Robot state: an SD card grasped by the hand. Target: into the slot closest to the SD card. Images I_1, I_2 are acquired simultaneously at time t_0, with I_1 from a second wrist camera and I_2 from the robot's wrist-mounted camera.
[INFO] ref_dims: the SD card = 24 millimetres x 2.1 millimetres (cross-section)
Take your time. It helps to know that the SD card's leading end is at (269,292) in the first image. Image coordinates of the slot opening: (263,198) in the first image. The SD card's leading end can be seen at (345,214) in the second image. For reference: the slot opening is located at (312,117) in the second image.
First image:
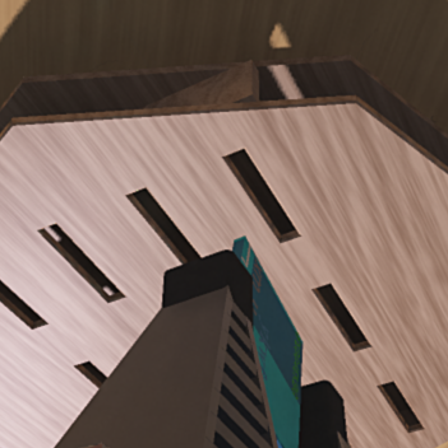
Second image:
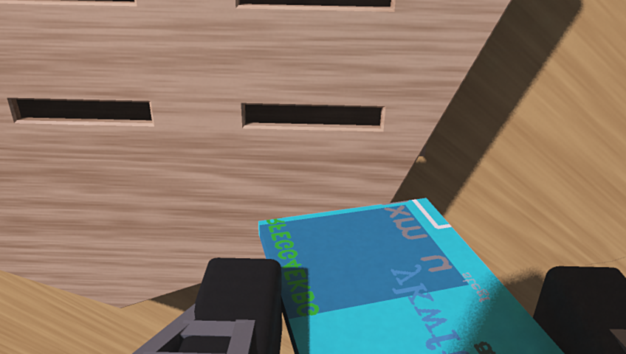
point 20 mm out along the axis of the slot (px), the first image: (266,271)
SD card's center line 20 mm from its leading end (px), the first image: (262,363)
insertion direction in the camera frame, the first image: [0.00, -0.77, 0.64]
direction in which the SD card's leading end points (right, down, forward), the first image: [0.10, -0.56, 0.82]
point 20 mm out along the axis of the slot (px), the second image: (310,164)
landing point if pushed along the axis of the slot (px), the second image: (338,131)
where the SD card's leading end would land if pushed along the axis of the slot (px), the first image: (265,177)

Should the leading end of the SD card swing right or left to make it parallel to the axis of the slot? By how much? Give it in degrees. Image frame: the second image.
right, 16 degrees

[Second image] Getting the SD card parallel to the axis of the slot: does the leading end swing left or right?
right

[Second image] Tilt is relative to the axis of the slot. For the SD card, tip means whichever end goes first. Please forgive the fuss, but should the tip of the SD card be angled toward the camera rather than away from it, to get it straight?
No

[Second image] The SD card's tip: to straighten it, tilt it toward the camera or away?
Away, by 3°.

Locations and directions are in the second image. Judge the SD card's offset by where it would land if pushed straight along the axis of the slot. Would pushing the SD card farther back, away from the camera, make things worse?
Yes

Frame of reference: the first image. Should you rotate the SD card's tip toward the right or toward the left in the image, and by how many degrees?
Toward the left, 5°

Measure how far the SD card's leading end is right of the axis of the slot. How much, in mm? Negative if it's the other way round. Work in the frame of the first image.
0.5
